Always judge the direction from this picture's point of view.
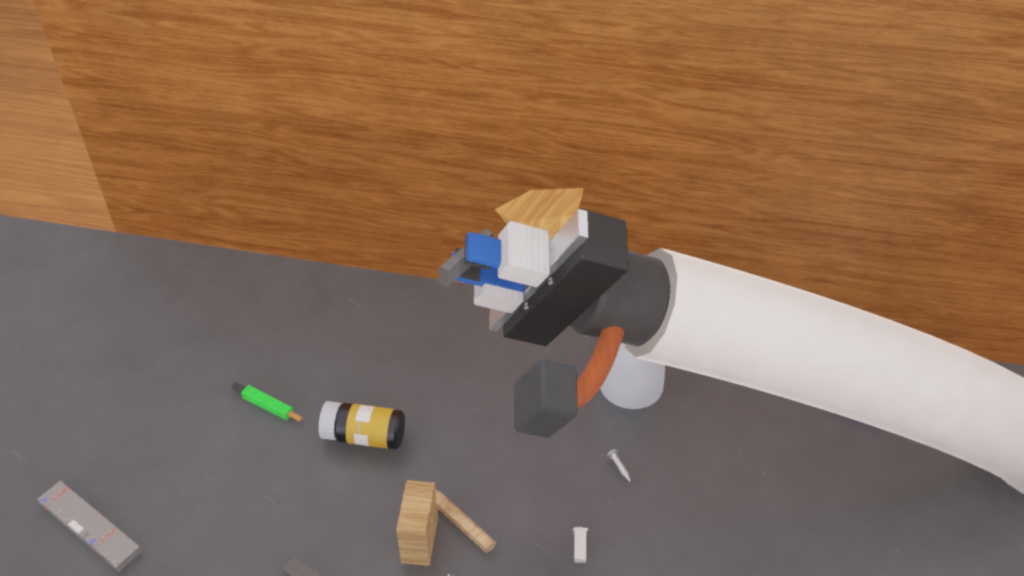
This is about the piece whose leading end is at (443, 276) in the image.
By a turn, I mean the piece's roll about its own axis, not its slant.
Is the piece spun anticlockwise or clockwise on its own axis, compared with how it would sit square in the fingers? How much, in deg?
Anticlockwise, 28°

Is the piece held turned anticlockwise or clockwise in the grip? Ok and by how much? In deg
Anticlockwise, 28°

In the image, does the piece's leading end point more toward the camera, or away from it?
Toward
